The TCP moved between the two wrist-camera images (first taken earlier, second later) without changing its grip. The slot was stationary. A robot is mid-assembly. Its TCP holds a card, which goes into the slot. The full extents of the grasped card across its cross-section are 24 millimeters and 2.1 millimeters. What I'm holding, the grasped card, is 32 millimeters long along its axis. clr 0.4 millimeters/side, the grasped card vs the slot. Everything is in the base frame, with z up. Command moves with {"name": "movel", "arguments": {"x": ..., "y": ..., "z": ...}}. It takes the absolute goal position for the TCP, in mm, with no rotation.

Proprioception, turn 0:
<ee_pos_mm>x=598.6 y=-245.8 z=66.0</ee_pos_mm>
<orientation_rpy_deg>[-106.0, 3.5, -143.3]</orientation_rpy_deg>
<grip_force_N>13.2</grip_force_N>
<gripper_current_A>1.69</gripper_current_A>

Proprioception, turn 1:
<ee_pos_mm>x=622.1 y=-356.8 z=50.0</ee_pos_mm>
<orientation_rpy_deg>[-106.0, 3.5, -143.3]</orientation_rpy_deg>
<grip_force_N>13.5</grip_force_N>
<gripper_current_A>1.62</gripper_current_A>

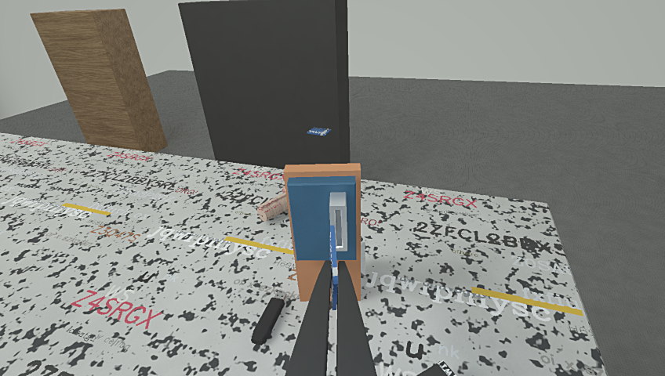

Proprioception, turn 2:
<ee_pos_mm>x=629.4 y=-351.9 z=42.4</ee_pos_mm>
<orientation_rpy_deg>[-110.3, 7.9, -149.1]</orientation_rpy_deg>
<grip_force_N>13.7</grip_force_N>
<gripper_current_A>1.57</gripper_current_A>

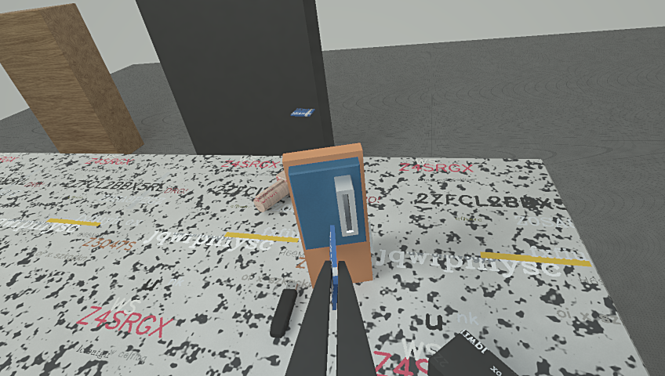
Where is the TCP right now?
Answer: x=629.4 y=-351.9 z=42.4
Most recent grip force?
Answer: 13.7 N
